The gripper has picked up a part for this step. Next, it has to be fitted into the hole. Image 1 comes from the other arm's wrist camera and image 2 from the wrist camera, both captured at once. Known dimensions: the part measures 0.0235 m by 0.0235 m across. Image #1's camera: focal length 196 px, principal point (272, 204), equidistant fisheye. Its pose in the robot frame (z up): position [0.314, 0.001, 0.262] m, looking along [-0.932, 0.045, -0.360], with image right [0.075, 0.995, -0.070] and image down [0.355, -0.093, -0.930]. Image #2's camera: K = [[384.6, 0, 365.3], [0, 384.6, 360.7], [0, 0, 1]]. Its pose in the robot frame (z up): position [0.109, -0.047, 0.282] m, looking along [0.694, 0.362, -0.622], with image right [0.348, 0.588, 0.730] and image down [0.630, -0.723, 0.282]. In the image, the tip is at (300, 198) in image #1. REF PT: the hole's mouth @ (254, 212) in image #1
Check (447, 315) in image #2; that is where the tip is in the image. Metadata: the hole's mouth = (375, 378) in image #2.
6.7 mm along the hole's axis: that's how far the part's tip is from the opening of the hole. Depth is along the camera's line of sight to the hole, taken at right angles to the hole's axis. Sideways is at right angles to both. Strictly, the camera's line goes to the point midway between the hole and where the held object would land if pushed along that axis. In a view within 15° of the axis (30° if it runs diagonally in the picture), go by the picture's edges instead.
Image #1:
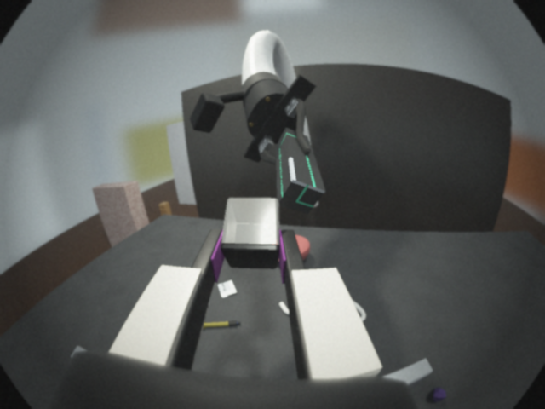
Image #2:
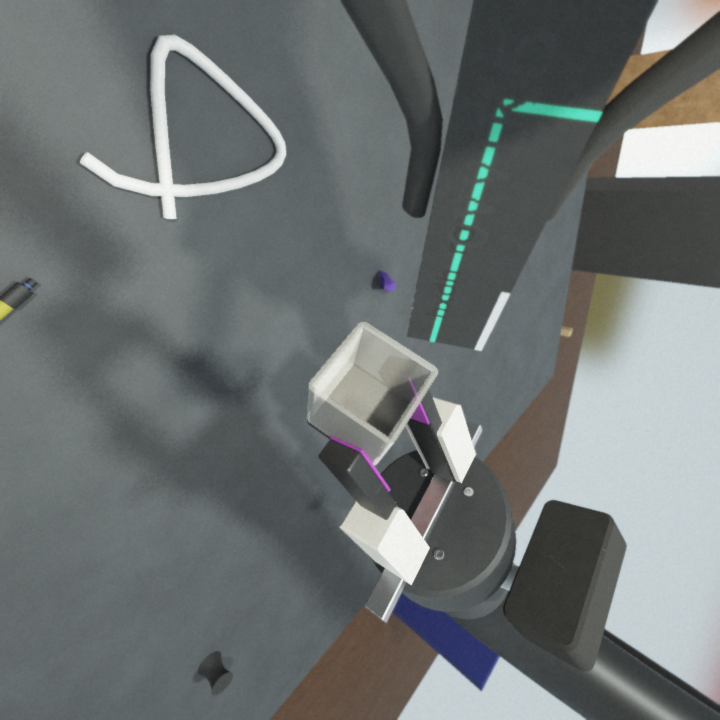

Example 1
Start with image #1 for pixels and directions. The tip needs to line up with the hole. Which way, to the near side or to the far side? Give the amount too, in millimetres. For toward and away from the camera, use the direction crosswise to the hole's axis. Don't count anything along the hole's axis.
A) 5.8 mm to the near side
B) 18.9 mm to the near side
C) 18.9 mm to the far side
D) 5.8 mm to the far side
D
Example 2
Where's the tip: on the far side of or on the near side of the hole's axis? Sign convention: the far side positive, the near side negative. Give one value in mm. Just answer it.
-5.8
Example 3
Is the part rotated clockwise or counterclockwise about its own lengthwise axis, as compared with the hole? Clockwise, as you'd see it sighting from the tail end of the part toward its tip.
Counterclockwise
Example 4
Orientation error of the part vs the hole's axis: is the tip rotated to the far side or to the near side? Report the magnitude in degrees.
Near side, 9 deg
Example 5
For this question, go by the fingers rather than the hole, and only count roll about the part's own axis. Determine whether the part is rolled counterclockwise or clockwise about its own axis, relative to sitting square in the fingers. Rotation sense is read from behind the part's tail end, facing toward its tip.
Clockwise
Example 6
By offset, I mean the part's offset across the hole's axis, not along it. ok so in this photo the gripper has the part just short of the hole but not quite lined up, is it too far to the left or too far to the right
too far to the right
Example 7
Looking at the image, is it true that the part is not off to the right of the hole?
No
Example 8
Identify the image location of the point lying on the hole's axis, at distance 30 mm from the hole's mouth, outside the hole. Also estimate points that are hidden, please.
(256, 179)
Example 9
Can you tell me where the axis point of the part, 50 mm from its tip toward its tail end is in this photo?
(294, 158)
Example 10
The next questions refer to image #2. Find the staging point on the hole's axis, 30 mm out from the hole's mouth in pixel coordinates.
(397, 326)
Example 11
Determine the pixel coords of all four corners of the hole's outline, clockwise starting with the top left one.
(363, 326), (432, 370), (389, 436), (315, 385)
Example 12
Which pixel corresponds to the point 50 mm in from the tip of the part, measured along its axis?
(494, 169)
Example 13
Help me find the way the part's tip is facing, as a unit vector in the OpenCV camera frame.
[-0.03, 0.54, 0.84]
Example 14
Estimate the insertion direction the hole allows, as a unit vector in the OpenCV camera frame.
[-0.15, 0.46, 0.88]
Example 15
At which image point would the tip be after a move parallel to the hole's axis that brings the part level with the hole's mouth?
(440, 326)
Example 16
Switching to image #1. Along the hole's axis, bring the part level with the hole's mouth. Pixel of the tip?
(301, 206)
